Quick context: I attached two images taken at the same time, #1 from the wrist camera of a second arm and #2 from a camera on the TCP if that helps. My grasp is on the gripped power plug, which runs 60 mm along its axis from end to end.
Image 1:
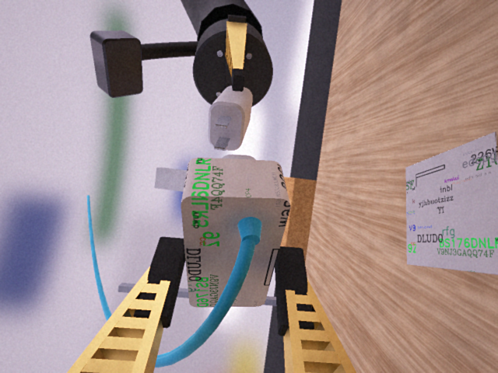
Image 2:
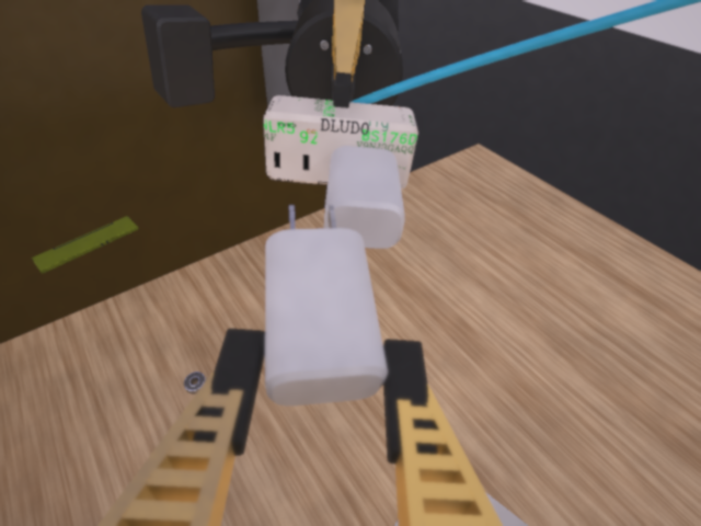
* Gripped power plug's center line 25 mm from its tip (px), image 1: (228, 122)
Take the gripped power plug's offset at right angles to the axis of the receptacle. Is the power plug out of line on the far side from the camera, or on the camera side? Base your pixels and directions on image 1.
On the far side from the camera, 12.1 mm.
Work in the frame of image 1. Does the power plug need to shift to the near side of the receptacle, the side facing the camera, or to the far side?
near
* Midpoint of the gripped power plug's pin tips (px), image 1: (220, 138)
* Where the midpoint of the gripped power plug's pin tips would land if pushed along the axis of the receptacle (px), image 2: (321, 142)
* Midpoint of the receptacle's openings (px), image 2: (291, 161)
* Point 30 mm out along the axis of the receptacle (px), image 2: (282, 198)
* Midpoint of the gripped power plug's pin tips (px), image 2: (311, 211)
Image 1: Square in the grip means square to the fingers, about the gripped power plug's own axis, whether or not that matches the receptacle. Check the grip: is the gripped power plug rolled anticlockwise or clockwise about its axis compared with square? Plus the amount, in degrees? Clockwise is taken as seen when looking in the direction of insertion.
1° clockwise
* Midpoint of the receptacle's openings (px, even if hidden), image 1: (246, 182)
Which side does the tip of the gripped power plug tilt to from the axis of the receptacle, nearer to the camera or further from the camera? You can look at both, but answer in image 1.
Nearer
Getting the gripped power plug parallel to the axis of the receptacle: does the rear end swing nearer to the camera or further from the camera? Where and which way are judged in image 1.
Nearer
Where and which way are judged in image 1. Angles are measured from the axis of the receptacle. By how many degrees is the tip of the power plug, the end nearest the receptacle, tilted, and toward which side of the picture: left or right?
10° to the left
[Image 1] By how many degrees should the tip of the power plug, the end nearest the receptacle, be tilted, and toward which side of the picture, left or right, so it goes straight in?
10° to the right
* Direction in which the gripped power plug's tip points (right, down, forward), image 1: [-0.12, 0.51, -0.85]
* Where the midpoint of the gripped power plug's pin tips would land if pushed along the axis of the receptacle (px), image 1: (217, 206)
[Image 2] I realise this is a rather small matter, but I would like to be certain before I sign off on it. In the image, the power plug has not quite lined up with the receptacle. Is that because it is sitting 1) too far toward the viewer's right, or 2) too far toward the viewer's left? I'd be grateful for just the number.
1
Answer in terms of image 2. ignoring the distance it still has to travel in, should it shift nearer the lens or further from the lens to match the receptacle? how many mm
further from the lens, 12.3 mm
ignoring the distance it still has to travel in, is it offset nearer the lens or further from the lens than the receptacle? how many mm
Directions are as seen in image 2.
nearer the lens, 12.3 mm
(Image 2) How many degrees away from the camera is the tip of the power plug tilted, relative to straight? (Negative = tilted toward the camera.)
-9°
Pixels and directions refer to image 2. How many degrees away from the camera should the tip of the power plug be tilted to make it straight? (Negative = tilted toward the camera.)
9°
